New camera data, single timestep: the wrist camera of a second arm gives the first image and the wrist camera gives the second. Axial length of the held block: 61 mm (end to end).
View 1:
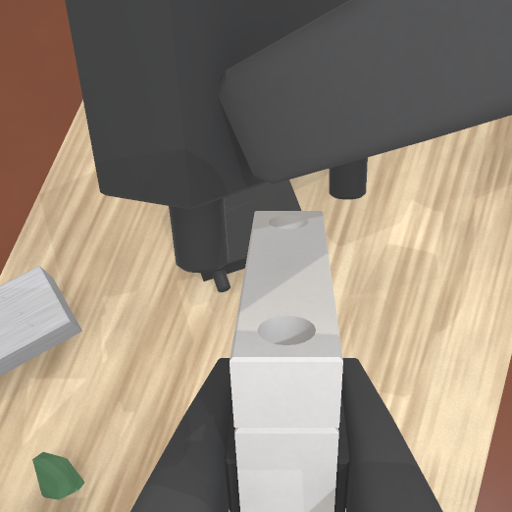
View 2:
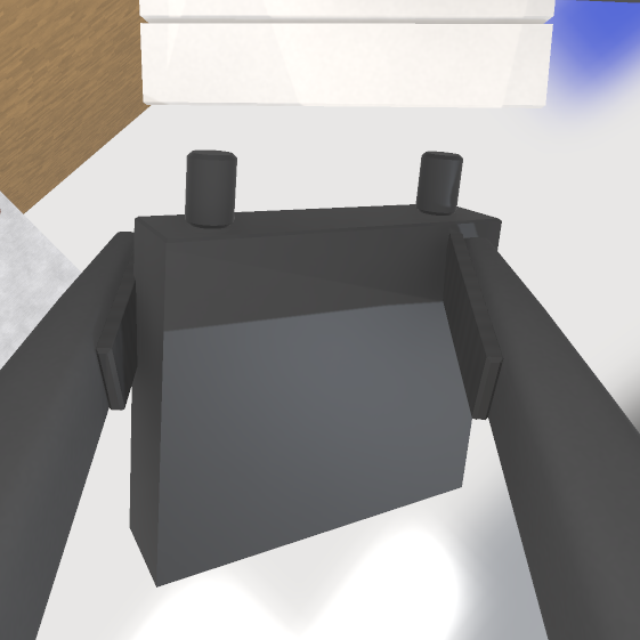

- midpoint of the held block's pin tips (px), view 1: [287, 224]
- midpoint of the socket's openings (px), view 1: [287, 265]
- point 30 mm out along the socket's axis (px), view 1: [286, 59]
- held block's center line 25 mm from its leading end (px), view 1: [283, 41]
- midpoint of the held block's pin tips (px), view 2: [339, 153]
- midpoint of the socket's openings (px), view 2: [339, 105]
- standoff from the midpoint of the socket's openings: 7.1 mm
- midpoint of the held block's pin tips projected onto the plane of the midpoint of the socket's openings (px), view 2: [340, 105]
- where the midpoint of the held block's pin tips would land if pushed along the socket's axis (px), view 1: [287, 266]

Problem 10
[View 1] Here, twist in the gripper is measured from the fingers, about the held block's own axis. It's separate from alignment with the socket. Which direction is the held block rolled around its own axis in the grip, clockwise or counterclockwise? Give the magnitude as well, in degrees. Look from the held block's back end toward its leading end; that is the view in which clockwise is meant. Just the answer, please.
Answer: clockwise, 31°

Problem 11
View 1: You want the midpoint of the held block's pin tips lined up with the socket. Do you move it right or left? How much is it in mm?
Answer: 0.0 mm

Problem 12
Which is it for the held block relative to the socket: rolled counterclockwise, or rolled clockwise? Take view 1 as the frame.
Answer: clockwise

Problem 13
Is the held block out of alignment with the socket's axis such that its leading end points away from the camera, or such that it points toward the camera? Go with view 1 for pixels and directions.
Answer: toward

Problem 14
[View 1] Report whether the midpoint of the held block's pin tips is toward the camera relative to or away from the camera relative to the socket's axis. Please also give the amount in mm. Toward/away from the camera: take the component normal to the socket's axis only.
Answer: toward, 0.1 mm

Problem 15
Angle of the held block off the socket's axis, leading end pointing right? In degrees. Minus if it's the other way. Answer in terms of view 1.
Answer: 1

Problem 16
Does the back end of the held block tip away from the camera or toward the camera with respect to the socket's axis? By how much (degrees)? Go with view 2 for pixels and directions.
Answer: away, 1°
